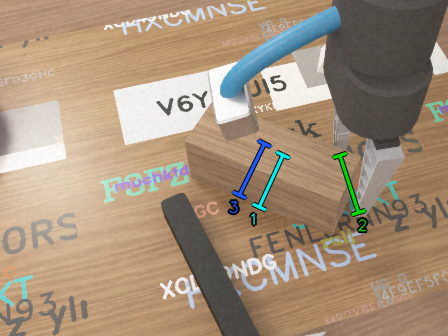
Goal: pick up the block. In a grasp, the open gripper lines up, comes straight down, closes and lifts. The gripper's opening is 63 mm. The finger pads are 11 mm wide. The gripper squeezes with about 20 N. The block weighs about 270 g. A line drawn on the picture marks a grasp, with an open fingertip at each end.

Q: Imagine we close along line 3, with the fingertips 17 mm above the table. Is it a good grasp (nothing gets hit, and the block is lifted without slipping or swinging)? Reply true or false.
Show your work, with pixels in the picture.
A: Open fingertips: (239, 195) and (264, 143)
Way in: clear.
The fingers overlap it by 42 mm from their tips.
Width at the pads: 52 mm
Once gripped, the pads press on it head-on.
Weight: about 270 g
Center of mass: (271, 167), 19 mm horizontally from the middle of where it's gripped
The pads can hold that.
Answer: true
